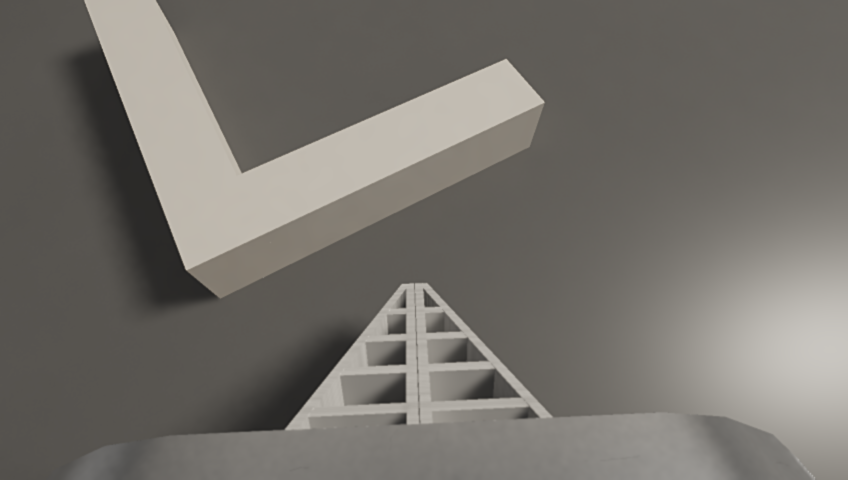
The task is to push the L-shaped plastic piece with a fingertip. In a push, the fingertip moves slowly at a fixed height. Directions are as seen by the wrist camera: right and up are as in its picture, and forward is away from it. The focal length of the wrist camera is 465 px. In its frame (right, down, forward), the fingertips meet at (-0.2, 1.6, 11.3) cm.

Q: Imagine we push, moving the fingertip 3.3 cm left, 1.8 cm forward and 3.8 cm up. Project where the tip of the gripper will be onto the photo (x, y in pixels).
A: (300, 161)

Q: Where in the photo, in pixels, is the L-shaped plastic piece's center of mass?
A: (273, 139)

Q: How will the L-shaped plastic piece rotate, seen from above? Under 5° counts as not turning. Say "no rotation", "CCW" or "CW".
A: no rotation
